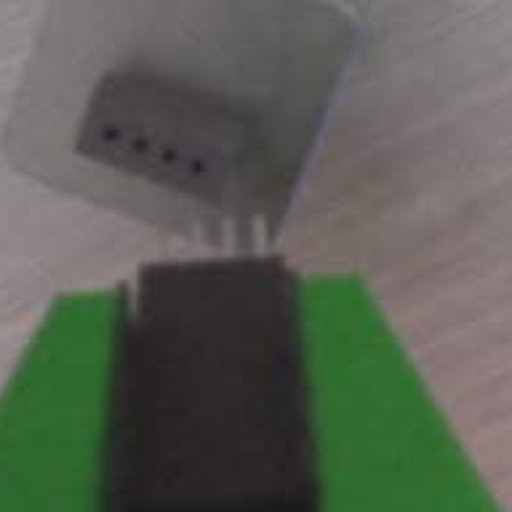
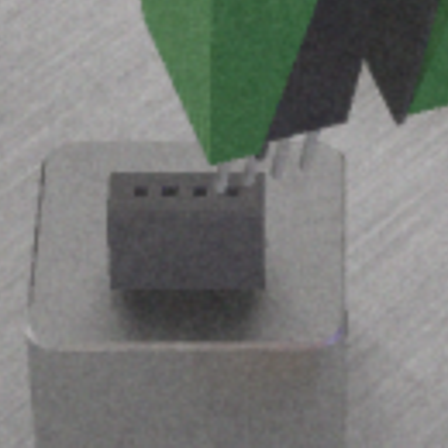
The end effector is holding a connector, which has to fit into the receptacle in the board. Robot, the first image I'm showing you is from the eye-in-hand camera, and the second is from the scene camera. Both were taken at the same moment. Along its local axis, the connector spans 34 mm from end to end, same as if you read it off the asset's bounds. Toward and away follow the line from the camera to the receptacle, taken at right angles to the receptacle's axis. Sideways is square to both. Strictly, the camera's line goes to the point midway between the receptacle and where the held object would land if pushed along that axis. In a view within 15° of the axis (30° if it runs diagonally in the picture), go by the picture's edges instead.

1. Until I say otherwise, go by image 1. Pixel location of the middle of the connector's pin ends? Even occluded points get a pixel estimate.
(212, 222)
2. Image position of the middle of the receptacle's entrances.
(154, 151)
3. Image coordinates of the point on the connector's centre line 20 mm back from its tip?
(215, 376)
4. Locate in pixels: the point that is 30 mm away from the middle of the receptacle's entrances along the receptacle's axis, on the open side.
(97, 278)
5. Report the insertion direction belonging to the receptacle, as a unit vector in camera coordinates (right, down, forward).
[0.01, -0.35, 0.94]
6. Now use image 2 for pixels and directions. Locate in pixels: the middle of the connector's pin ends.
(261, 178)
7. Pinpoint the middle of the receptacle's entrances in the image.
(185, 190)
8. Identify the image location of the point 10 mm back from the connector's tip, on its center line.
(279, 106)
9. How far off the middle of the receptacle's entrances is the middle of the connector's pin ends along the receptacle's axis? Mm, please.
3.9 mm
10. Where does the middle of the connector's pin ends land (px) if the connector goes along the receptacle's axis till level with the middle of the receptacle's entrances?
(262, 213)
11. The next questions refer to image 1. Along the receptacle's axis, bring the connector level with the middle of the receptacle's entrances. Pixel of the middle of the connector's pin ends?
(216, 208)
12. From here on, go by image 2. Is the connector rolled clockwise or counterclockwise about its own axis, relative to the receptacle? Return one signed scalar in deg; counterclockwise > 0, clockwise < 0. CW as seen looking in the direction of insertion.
24
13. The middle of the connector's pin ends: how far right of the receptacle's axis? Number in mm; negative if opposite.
6.3
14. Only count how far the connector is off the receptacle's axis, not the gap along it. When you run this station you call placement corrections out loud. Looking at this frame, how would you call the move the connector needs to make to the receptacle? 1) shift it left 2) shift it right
1
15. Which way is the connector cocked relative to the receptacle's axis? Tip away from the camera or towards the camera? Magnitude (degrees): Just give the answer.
12° away
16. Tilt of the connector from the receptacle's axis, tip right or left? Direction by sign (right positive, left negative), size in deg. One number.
-9
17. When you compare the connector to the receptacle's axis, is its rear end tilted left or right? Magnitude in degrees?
9° right
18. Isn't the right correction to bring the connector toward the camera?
No
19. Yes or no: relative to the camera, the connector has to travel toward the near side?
No
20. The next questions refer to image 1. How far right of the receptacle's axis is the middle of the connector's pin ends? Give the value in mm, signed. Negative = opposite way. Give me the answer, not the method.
6.4
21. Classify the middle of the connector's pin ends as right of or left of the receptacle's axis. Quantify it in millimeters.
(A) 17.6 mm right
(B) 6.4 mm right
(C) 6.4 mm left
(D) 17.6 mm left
B
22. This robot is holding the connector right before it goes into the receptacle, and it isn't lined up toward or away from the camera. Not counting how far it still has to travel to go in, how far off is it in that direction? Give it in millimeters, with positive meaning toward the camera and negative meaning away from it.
-2.9 mm
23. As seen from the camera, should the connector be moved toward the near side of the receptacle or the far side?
near
